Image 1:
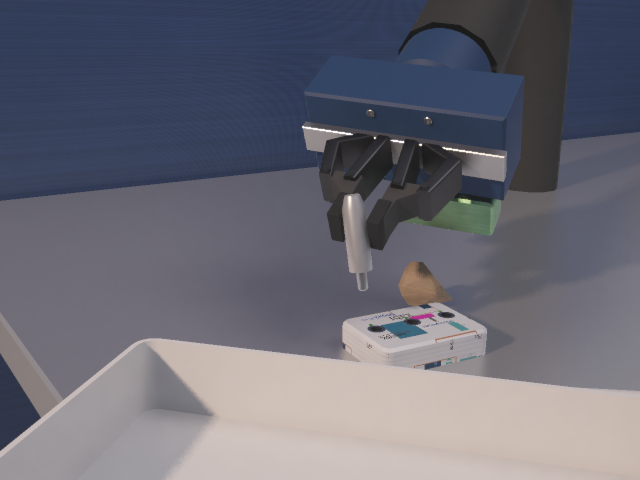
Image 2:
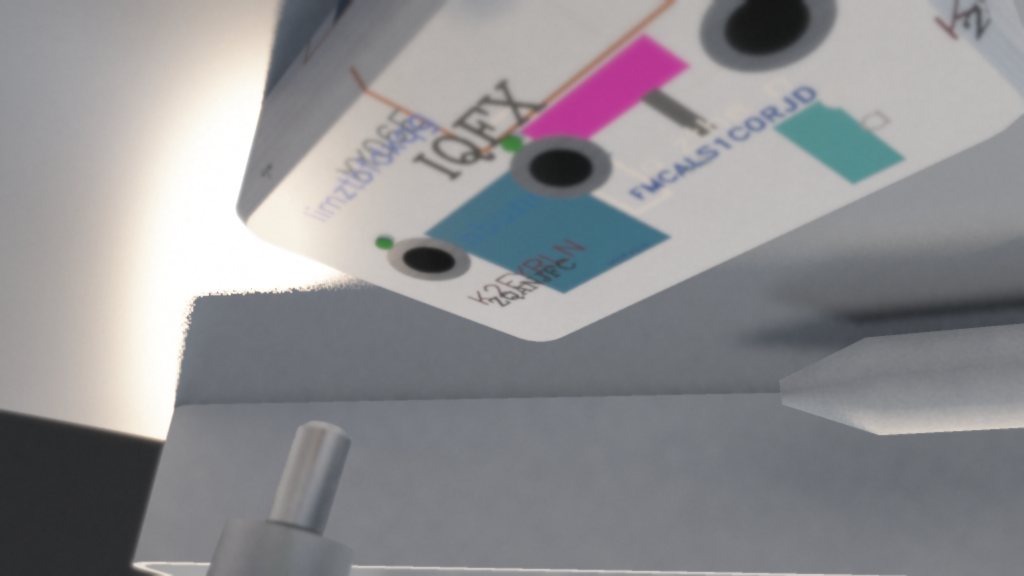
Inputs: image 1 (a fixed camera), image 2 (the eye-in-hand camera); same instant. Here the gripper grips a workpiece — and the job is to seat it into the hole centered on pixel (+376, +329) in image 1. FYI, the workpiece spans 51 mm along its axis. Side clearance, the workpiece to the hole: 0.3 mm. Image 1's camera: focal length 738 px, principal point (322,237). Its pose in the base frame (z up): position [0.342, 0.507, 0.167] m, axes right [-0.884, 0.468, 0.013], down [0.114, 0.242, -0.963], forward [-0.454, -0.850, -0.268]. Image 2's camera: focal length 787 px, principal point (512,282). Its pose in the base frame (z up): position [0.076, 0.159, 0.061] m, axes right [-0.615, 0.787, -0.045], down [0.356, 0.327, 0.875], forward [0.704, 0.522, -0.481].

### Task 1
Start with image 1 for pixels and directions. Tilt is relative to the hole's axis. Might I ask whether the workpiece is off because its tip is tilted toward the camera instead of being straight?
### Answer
Yes
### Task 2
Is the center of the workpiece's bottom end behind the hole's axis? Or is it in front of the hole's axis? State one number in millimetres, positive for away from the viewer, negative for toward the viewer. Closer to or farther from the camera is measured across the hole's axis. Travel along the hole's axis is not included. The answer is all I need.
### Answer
3.5
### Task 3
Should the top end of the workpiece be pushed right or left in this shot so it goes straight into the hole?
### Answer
Right.
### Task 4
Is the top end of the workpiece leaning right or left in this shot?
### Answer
Left.
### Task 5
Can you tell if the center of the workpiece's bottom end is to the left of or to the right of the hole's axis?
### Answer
left
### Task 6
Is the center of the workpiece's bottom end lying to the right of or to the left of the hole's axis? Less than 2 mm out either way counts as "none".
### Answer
left
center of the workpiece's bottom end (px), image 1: (363,289)
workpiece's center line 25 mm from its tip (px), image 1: (357,244)
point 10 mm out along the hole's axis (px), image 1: (377,311)
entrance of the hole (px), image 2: (429,260)
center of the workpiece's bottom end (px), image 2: (327,428)
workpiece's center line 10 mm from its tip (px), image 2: (295,527)
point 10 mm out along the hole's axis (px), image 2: (420,339)
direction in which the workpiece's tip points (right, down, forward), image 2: [0.20, -0.86, 0.47]
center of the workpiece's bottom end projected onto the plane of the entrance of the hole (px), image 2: (355,254)
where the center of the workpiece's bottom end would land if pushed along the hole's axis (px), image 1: (362,326)
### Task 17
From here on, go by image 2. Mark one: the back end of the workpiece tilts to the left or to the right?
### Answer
left
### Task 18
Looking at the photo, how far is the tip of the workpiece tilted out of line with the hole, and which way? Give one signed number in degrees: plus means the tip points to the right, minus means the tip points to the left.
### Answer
9°
